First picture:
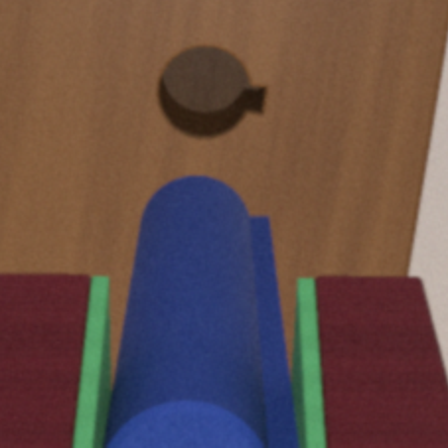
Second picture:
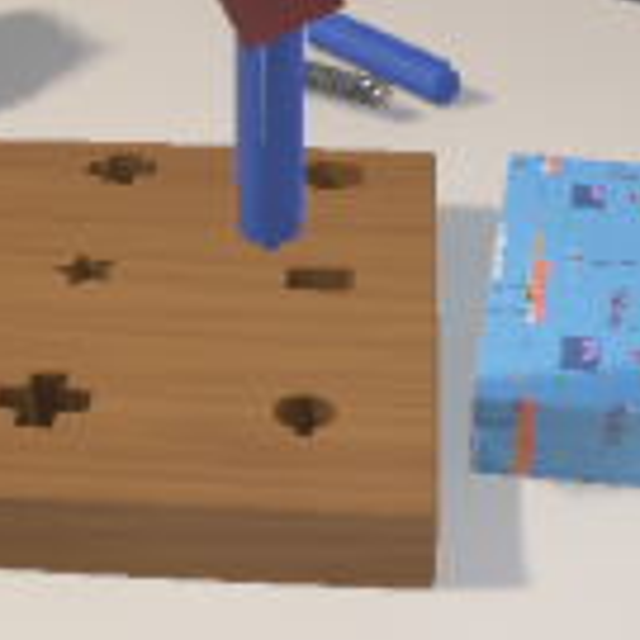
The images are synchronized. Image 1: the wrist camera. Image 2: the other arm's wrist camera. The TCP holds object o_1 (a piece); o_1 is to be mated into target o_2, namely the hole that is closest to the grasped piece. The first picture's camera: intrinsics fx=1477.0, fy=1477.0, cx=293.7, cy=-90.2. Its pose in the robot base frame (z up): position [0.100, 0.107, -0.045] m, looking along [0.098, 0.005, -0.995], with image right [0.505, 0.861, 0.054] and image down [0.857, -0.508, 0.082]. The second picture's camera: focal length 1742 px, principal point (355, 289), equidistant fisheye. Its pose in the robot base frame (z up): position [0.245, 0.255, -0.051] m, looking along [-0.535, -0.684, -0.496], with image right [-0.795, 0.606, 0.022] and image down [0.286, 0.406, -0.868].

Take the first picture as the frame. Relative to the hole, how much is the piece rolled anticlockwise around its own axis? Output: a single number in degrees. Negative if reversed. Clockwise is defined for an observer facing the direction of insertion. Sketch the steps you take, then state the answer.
Across its leading end, its midline runs from (131, 227) to (259, 228)
Matched to the hole, that would run from (131, 219) to (259, 237)
So it's rolled about 8° anticlockwise
=> 8
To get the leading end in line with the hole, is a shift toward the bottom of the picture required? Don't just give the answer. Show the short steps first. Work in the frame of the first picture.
Leading end at (195, 228), hole at (204, 91)
Gap along the axis ≈ 28.2 mm
Pushed straight in, it lands at (199, 142)
Its miss has a component of 50.4 px toward the bottom of the picture
Scale that way ≈ 10.15 px/mm
Offset = 50.4 / 10.15 = 5.0 mm
=> No
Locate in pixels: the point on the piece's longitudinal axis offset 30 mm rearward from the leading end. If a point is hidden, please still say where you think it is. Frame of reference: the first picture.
(189, 381)
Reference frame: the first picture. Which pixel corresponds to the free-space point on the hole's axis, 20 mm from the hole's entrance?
(203, 140)
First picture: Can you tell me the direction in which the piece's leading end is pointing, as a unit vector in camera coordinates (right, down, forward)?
[-0.05, -0.08, 1.00]
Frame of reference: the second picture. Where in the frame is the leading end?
(269, 231)
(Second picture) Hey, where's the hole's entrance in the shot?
(305, 410)
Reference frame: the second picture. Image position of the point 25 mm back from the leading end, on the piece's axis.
(269, 54)
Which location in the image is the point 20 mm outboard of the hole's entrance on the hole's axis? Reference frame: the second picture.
(306, 286)
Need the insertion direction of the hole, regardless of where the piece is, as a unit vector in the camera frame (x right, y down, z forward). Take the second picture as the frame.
[-0.02, 0.87, 0.50]
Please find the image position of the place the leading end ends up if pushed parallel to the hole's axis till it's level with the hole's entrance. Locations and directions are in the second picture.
(269, 409)
